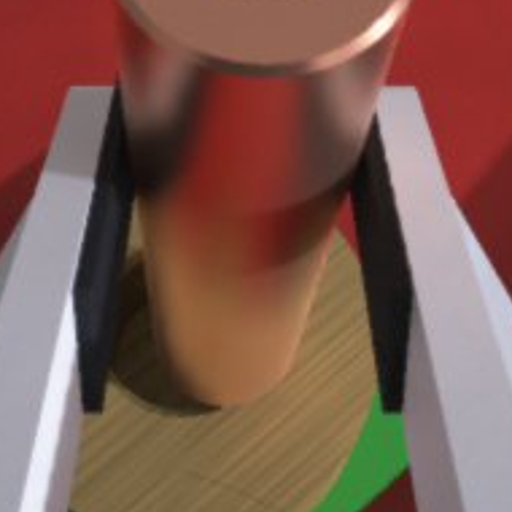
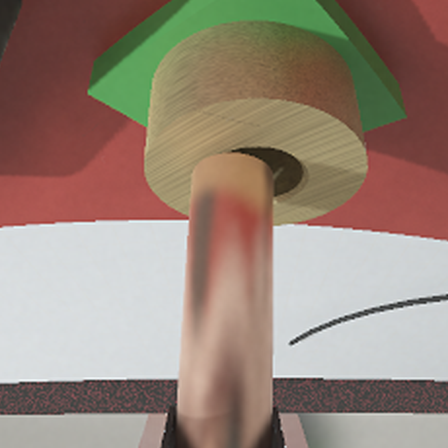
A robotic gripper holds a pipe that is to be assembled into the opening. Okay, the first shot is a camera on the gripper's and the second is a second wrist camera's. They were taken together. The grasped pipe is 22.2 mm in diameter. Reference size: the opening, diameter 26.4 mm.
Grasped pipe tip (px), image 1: (225,334)
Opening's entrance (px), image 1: (184,324)
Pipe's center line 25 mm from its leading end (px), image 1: (230,289)
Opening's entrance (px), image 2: (256,178)
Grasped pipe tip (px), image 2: (232,177)
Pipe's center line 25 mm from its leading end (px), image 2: (230,255)
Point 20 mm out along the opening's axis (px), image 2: (258,238)
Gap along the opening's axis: 1.3 mm
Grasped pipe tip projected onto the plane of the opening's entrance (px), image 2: (232,173)
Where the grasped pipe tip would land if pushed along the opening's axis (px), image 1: (225,337)
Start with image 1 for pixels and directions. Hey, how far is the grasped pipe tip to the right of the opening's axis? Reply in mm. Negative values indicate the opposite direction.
+6.3
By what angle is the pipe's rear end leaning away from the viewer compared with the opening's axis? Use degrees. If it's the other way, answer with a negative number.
-1
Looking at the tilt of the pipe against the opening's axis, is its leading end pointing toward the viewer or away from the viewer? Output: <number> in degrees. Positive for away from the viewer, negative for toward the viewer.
+1
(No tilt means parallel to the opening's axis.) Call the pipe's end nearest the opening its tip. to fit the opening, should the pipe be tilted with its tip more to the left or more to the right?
right
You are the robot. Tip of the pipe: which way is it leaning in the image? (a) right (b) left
b
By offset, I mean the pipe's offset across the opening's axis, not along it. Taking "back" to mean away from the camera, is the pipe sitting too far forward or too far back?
too far forward
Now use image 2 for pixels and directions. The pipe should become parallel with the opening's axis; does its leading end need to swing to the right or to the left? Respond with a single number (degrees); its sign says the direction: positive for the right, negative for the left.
-2
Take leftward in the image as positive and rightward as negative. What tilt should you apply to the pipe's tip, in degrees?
2°
